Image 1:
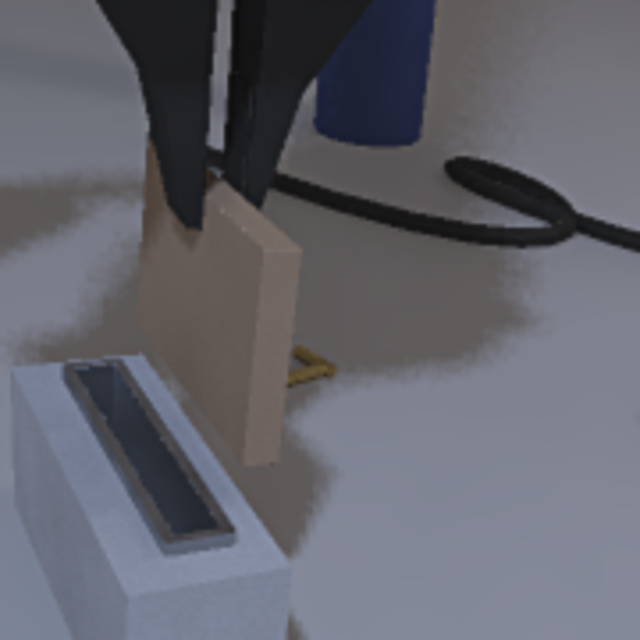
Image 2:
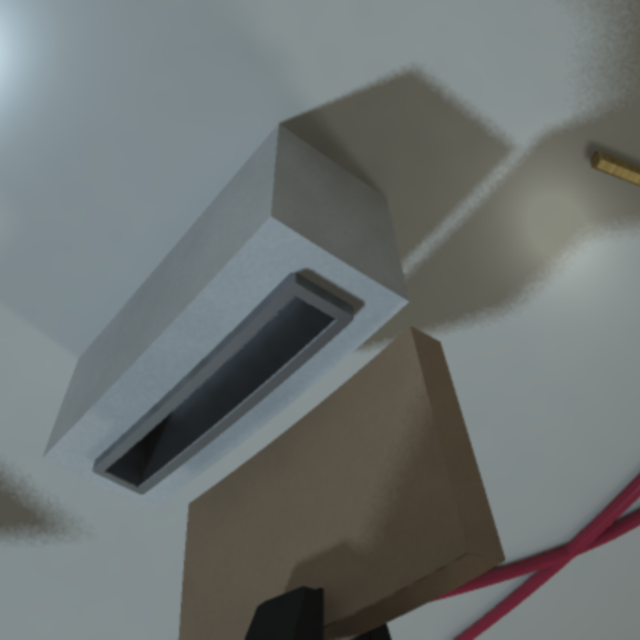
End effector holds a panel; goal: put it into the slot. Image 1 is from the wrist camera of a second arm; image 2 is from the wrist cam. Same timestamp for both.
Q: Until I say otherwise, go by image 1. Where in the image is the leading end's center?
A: [200, 388]

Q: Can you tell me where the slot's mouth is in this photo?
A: [140, 439]

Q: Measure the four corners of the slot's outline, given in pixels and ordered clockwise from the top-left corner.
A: [74, 367], [113, 363], [220, 527], [174, 534]

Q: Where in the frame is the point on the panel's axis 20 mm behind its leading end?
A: [209, 286]

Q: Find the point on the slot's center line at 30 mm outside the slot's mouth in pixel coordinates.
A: [143, 280]

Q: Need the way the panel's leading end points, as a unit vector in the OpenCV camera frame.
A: [-0.14, 0.90, 0.41]

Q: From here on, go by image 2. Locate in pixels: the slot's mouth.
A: [203, 410]

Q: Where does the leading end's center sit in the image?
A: [299, 437]

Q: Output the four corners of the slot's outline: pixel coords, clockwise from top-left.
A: [104, 471], [295, 297], [335, 320], [138, 487]

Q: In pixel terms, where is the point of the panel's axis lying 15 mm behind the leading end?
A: [303, 510]

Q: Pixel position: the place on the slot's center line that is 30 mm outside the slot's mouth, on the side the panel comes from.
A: [182, 560]

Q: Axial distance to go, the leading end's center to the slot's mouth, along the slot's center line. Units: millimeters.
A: 4 mm

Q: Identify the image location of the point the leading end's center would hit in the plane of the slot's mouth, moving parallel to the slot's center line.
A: [299, 419]

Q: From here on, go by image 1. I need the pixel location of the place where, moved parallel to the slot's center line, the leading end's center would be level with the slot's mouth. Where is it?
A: [199, 408]

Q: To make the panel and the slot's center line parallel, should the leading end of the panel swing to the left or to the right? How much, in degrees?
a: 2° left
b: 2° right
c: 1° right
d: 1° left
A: b

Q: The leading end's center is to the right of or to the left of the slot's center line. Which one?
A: Right

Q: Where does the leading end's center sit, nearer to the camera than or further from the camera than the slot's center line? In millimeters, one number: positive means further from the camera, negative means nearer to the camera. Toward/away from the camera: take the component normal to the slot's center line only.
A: 13

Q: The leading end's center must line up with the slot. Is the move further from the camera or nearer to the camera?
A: Nearer

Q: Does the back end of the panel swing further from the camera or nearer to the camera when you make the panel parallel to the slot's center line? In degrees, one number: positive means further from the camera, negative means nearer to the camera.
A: -1

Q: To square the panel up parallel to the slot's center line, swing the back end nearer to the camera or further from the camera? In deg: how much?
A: 1° nearer

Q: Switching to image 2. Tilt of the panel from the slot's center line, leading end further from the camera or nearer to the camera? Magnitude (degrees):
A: 1° nearer

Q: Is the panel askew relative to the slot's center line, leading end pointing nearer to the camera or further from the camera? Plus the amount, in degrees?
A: 1° nearer
